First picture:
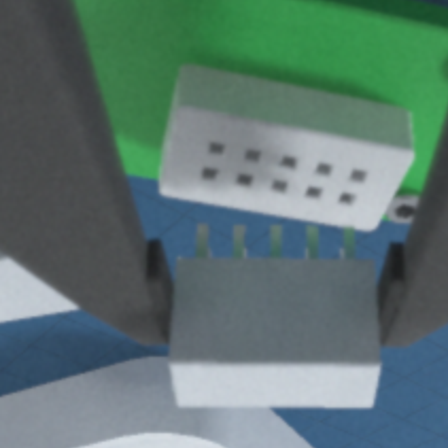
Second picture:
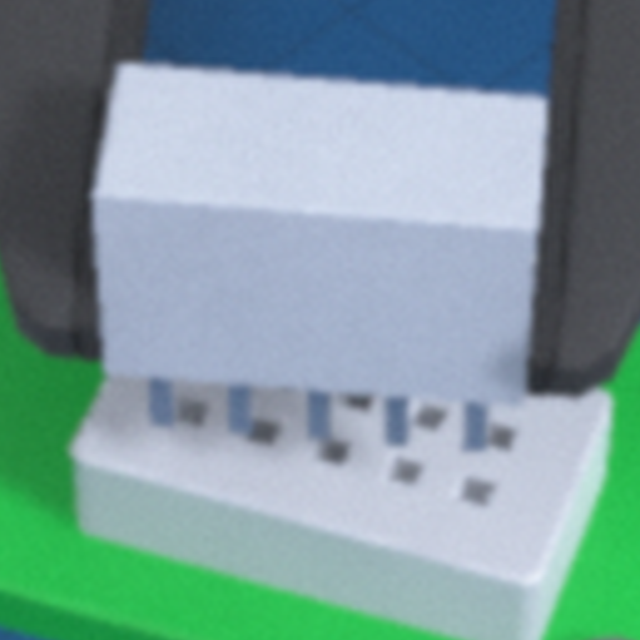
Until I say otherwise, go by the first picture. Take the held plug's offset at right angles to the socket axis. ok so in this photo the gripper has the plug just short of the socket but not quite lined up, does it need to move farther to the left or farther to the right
farther to the right
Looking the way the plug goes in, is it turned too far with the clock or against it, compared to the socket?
Against it
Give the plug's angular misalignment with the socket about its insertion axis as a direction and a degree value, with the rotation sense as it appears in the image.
anticlockwise 14 deg
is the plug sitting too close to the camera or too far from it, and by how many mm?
too far from the camera, 5 mm
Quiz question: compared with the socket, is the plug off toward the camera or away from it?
Away from it
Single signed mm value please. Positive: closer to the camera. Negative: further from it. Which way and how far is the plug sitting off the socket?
-5
